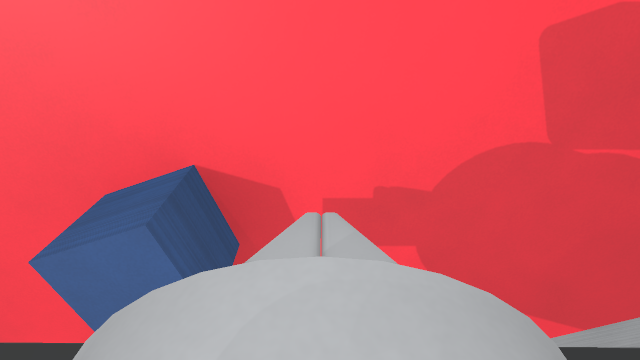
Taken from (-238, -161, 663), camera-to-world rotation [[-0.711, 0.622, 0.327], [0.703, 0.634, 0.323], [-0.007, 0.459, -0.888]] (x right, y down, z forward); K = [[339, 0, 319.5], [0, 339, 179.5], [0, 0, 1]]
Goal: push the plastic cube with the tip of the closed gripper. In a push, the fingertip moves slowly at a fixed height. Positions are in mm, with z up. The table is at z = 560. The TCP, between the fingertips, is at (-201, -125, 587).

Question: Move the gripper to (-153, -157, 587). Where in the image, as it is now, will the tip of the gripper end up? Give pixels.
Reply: (122, 252)

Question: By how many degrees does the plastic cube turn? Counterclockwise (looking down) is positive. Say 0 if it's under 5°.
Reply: 42
